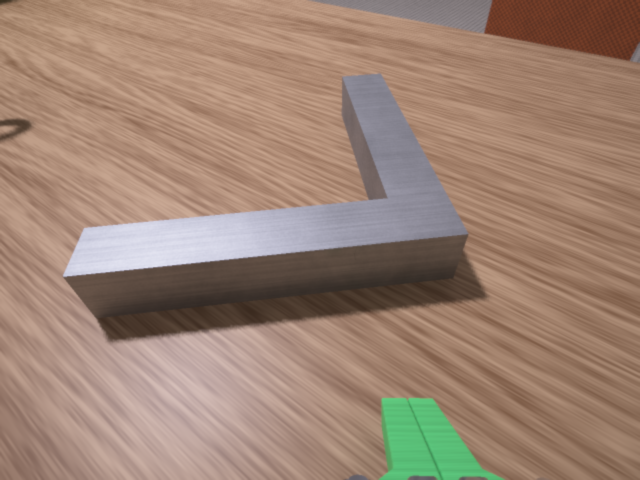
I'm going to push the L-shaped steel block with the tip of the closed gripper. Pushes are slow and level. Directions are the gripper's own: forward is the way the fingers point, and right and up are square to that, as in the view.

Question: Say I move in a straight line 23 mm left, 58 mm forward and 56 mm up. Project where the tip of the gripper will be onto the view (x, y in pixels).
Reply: (337, 244)

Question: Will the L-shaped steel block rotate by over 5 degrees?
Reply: No.
